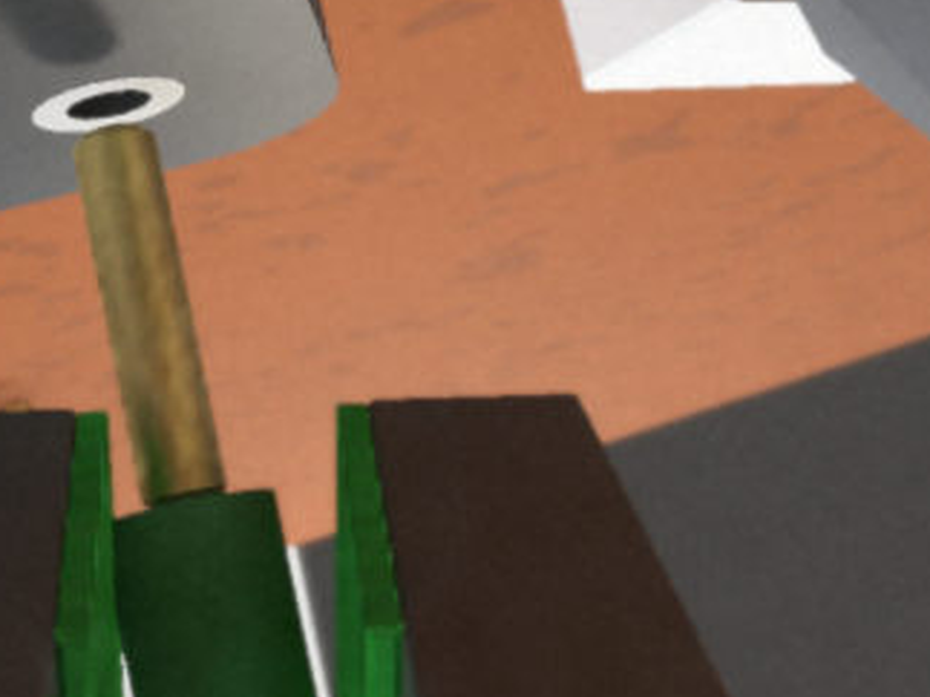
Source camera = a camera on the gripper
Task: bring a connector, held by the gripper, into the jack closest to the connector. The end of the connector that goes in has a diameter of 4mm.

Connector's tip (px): (111, 132)
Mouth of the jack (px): (108, 104)
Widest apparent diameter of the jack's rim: 88 px
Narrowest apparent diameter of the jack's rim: 26 px
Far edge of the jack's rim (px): (111, 116)
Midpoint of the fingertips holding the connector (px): (227, 588)
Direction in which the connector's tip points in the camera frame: [-0.20, -0.95, 0.23]
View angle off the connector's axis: 74 degrees
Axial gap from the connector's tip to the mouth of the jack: 2 mm
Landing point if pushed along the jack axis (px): (101, 82)
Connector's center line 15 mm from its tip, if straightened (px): (174, 443)
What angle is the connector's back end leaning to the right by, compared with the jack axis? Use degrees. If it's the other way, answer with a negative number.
0
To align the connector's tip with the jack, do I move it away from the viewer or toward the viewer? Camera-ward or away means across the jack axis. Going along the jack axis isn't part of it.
Away
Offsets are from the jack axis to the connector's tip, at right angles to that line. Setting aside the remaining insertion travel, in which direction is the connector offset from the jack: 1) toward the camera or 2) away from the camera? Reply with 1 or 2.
1
